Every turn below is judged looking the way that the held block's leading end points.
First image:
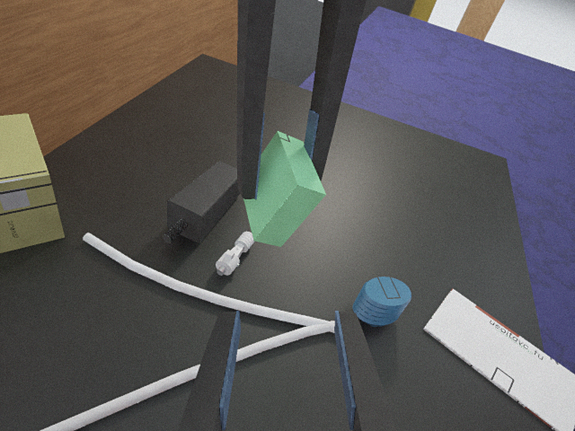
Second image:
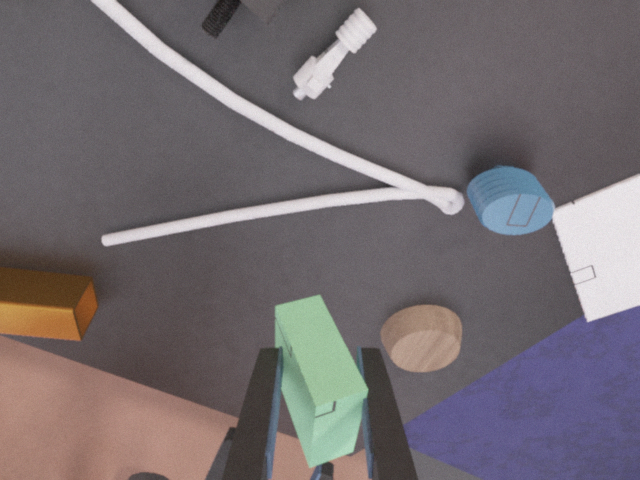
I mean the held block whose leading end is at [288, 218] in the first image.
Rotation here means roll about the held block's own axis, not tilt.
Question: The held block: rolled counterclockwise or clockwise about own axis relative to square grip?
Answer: counterclockwise
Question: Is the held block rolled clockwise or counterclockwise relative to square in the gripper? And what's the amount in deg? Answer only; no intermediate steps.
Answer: counterclockwise, 21°
